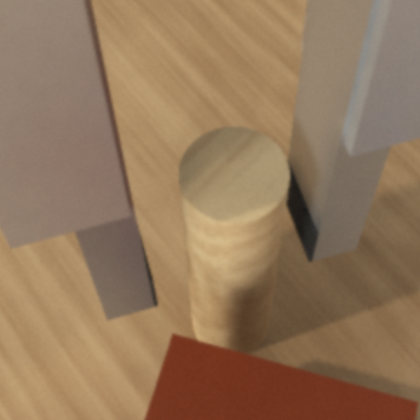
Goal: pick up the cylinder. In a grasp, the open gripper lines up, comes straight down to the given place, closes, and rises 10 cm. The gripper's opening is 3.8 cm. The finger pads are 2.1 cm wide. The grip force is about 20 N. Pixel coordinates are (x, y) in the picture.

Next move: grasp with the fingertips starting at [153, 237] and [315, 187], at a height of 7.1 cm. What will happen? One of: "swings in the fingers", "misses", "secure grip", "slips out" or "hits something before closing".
secure grip
